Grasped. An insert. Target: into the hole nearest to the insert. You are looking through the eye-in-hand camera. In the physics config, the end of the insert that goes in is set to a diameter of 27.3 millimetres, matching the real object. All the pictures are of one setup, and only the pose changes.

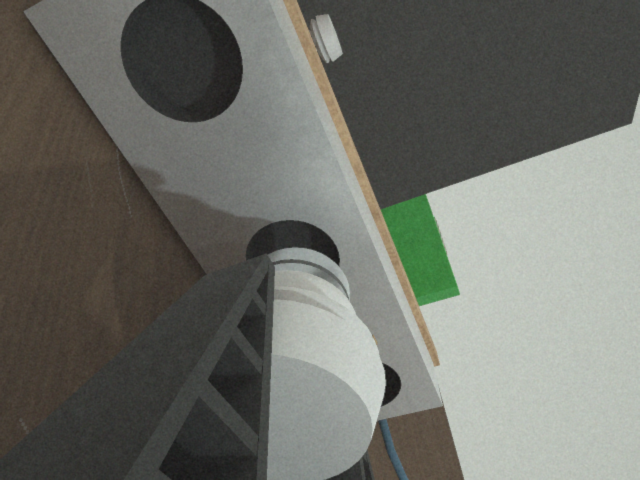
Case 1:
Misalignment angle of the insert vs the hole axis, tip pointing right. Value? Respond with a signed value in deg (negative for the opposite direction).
3
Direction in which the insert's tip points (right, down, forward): [0.08, -0.51, 0.86]

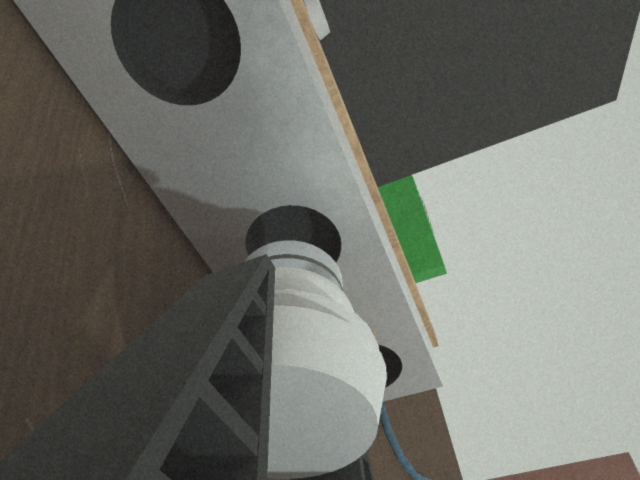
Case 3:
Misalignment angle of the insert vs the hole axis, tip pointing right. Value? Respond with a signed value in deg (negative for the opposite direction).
0
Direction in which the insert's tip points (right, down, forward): [0.00, -0.58, 0.81]

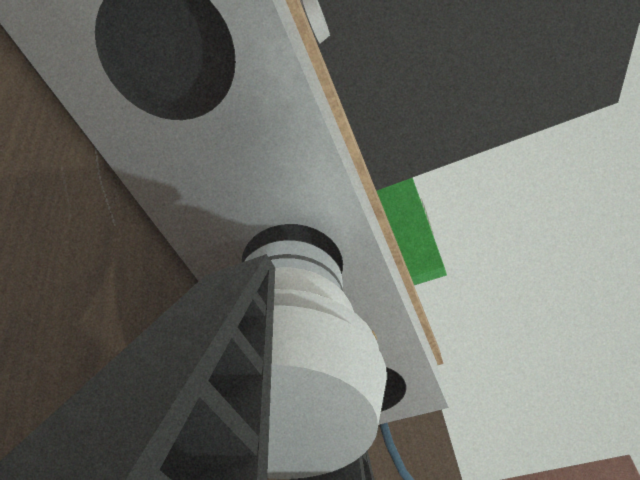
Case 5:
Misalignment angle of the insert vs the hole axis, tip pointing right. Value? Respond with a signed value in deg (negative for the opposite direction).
0
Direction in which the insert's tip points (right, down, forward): [0.00, -0.58, 0.81]

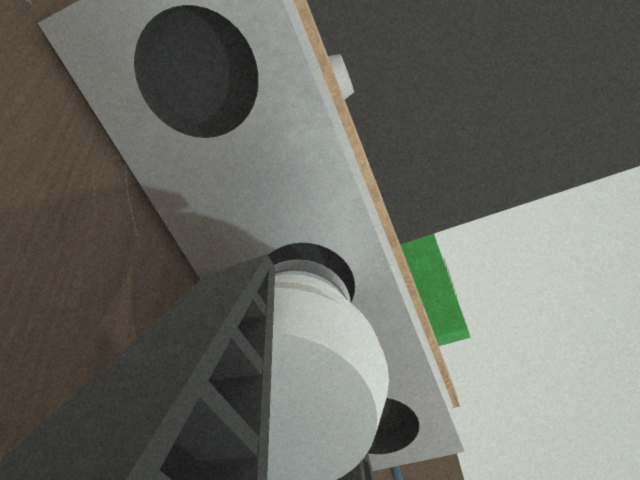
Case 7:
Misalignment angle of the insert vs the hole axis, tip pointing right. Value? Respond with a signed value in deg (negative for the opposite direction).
1
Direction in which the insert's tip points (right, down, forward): [0.07, -0.37, 0.93]

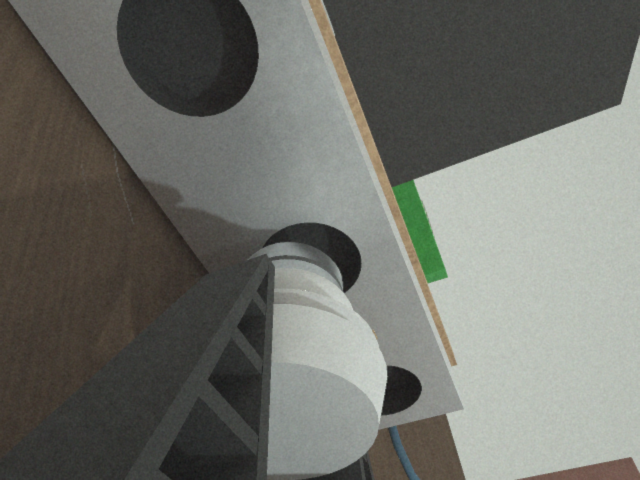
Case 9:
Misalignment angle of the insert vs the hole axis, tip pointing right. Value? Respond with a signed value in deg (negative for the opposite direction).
0
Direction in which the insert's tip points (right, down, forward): [0.00, -0.56, 0.83]

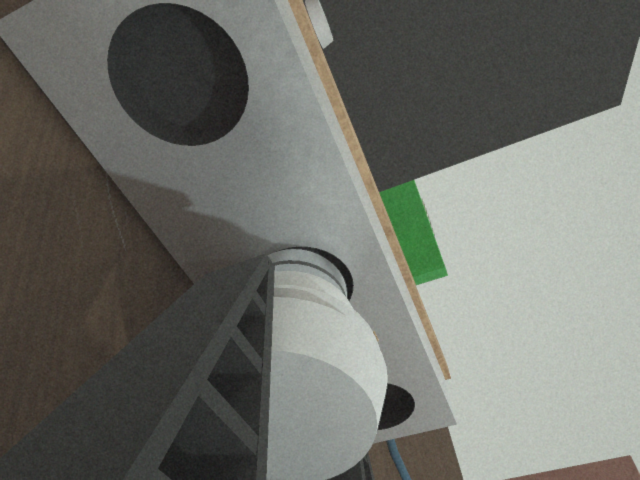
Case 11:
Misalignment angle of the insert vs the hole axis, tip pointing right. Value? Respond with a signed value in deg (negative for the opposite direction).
2
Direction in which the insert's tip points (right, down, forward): [0.04, -0.49, 0.87]

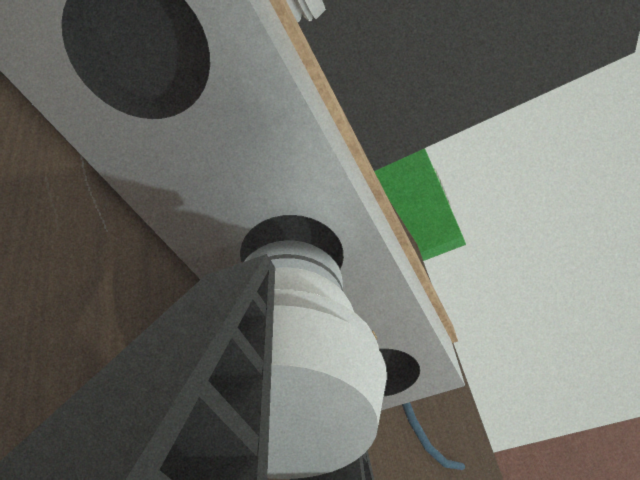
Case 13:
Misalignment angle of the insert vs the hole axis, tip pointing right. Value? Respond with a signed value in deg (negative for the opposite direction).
1
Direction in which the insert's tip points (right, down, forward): [0.00, -0.58, 0.81]

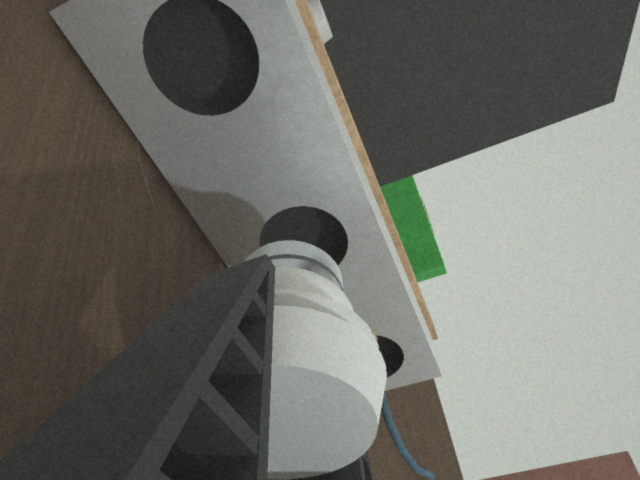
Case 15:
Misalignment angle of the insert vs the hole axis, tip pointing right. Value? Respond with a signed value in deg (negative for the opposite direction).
0
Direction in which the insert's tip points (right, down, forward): [0.00, -0.58, 0.81]
